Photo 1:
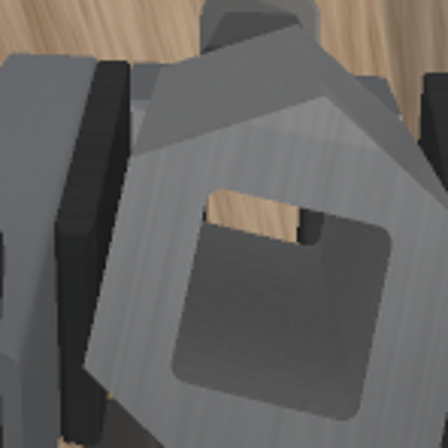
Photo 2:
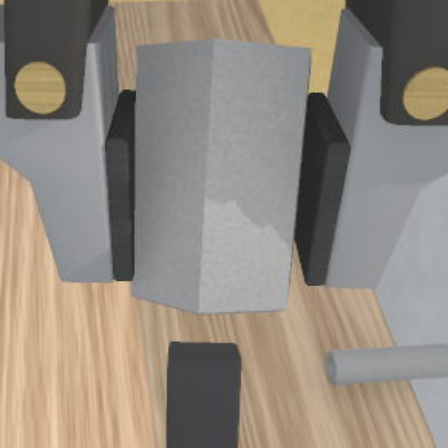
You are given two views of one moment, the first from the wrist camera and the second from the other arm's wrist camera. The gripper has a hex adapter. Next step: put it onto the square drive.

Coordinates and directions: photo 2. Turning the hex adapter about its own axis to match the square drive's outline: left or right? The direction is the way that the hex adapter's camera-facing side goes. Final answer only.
Right
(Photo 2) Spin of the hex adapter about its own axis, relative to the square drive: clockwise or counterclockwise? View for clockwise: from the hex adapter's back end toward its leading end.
Clockwise
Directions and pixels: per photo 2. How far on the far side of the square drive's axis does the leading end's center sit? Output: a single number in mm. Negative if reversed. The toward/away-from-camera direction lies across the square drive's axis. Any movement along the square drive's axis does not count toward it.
-3.1
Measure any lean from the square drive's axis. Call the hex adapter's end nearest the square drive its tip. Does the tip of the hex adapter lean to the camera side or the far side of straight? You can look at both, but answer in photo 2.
It leans to the far side, by 4°.
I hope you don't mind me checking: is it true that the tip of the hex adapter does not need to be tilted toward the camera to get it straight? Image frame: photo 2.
No
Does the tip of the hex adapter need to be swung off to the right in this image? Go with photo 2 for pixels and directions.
Yes.
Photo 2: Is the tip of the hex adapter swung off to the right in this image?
No.
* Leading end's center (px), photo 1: (266, 166)
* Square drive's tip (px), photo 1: (257, 108)
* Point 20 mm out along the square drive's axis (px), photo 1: (255, 148)
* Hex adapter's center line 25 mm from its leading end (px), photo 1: (279, 281)
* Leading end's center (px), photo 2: (212, 294)
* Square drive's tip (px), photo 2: (203, 351)
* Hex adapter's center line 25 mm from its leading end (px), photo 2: (226, 84)
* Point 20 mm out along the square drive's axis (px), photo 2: (208, 199)
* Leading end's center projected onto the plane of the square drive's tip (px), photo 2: (210, 357)
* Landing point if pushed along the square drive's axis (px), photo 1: (266, 147)
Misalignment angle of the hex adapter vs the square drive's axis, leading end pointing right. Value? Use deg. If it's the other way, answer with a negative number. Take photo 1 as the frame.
-1
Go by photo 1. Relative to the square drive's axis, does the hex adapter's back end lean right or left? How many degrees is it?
Right, 1 degree
